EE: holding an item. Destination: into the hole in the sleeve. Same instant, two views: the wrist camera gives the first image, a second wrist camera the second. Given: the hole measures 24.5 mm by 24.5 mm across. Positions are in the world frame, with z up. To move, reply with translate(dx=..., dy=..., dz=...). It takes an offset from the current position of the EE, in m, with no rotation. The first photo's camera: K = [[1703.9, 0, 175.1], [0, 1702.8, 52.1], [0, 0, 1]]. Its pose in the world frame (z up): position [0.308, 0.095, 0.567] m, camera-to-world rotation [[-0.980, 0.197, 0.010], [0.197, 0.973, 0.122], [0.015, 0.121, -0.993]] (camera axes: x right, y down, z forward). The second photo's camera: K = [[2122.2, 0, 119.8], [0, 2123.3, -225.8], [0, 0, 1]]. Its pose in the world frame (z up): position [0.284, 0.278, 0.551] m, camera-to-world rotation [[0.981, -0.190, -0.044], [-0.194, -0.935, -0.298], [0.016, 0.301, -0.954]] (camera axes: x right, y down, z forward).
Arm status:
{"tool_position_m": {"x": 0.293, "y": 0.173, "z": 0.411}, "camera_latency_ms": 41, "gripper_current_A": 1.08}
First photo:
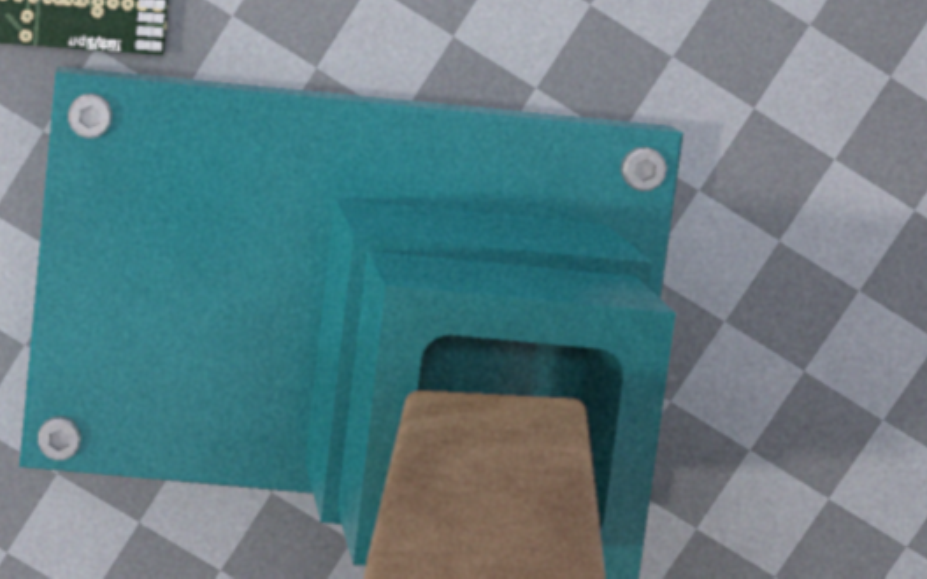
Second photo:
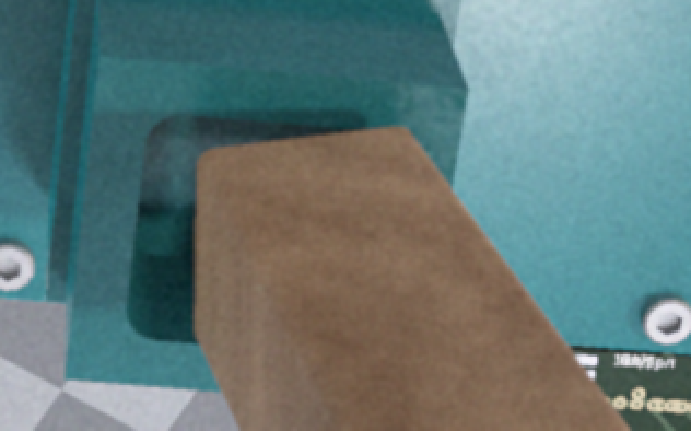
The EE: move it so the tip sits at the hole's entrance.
translate(dx=-0.004, dy=-0.002, dz=-0.004)
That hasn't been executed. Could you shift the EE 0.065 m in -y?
translate(dx=0.000, dy=-0.065, dz=0.000)
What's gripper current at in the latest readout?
1.08 A
